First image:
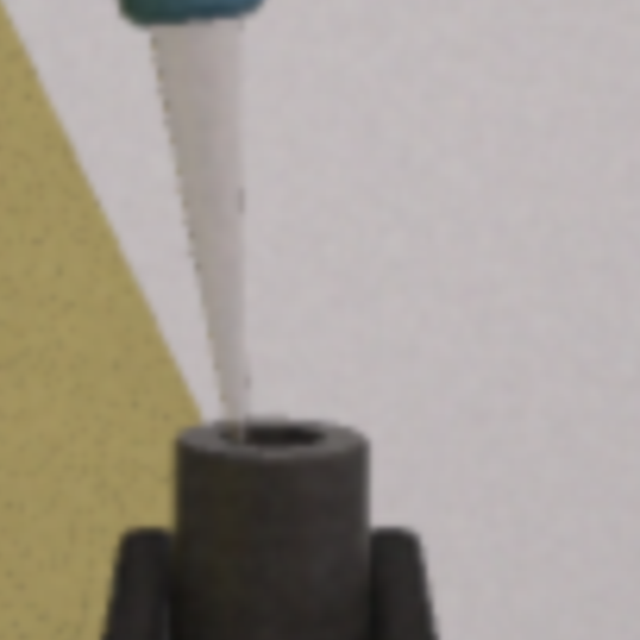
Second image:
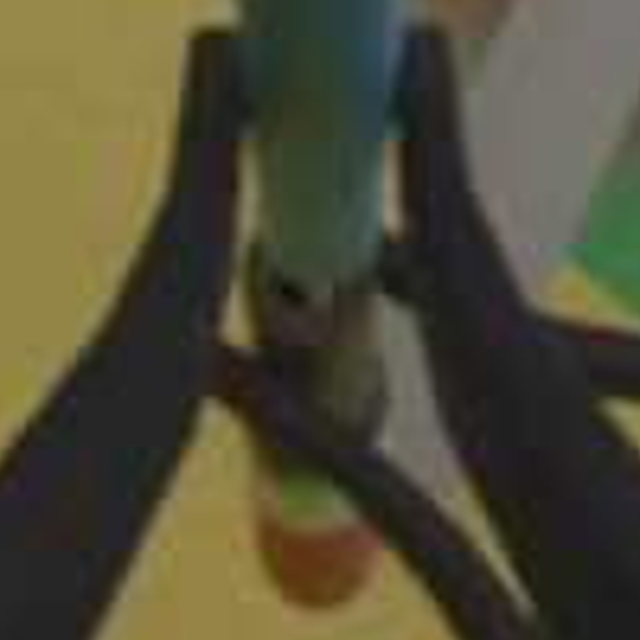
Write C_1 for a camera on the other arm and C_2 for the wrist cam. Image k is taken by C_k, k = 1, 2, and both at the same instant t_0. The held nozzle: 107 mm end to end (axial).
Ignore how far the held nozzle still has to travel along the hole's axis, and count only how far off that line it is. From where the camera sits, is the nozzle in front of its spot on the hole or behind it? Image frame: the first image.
in front
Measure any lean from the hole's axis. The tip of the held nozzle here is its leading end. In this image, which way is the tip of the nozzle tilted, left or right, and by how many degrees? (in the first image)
Right, 7 degrees
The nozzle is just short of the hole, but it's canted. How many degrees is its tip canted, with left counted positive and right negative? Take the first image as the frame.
-7°
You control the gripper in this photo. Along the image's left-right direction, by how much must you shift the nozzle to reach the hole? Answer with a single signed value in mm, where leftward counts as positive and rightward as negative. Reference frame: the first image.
-2.3 mm
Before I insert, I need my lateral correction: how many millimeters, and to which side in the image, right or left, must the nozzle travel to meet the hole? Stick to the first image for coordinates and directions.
2.3 mm, right
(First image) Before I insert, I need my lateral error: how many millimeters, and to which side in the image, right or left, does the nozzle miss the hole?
2.3 mm, left
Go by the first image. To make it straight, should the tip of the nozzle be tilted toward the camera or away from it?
The tip should be tilted 5° toward the camera.
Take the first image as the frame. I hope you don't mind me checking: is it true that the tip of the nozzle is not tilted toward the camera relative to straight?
Yes
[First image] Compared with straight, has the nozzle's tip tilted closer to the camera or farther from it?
Farther from the camera.
